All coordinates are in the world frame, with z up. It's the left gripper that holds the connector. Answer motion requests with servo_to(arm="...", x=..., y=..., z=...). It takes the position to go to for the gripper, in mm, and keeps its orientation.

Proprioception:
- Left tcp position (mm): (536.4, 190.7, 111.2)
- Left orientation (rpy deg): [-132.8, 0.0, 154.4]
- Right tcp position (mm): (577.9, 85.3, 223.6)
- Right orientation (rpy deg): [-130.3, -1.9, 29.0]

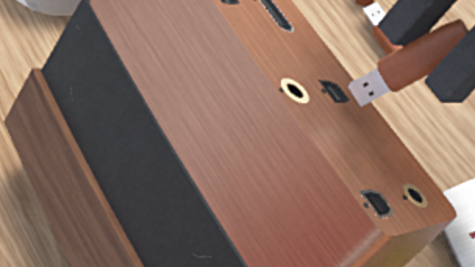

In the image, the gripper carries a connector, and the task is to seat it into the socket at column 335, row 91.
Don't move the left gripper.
servo_to(arm="left", x=536.4, y=190.7, z=111.2)
